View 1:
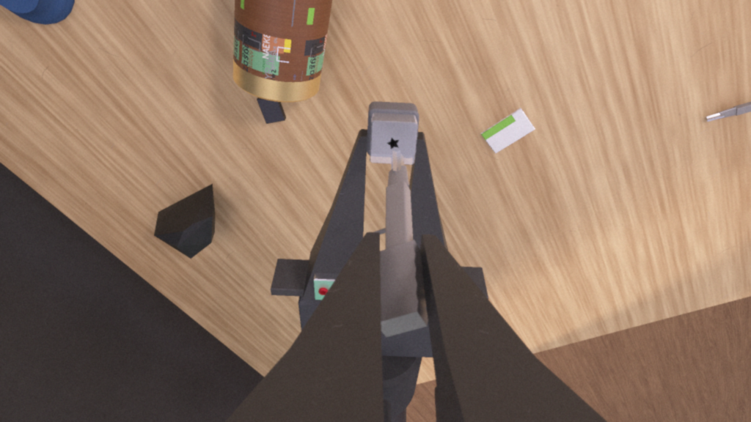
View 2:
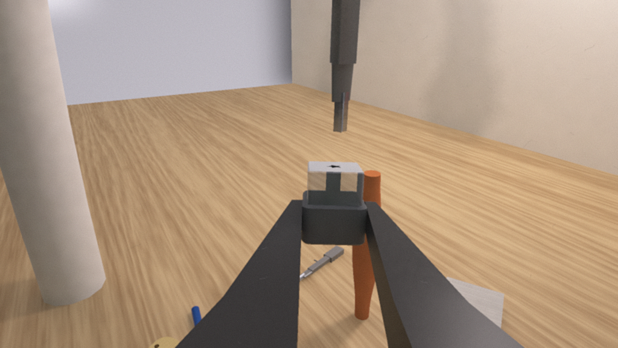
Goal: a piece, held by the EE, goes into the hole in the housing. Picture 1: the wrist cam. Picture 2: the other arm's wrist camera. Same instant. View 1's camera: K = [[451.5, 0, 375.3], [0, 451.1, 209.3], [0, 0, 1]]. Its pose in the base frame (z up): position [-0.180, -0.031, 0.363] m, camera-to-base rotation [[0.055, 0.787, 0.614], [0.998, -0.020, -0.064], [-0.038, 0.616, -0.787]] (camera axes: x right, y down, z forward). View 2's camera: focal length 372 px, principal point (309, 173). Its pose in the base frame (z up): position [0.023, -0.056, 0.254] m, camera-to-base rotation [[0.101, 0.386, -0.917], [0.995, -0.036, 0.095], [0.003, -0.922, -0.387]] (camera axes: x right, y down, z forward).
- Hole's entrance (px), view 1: (393, 143)
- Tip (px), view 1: (397, 154)
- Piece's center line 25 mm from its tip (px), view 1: (398, 196)
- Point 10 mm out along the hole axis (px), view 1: (394, 152)
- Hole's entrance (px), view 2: (334, 166)
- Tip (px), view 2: (339, 130)
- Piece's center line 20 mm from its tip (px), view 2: (342, 68)
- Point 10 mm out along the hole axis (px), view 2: (335, 136)
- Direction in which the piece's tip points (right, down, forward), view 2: [-0.02, 0.92, 0.40]
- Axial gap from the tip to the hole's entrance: 11.9 mm
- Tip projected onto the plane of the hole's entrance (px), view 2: (337, 166)
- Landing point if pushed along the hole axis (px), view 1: (396, 143)
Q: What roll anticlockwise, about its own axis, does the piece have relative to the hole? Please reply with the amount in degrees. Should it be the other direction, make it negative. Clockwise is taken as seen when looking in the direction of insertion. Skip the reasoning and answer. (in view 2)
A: 28.7
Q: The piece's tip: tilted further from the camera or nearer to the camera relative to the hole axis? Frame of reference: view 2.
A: Further
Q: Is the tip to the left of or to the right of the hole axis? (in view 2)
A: Right
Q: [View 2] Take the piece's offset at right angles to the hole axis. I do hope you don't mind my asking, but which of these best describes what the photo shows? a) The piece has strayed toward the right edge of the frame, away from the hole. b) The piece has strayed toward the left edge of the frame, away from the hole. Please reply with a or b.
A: a
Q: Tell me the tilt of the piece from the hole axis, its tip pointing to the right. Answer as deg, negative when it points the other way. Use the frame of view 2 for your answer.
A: -0.3
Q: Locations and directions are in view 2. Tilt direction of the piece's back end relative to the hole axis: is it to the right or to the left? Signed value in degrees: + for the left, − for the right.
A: -0.3
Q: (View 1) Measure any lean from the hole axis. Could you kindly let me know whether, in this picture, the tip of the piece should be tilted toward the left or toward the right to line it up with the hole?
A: The tip should be tilted toward the left.
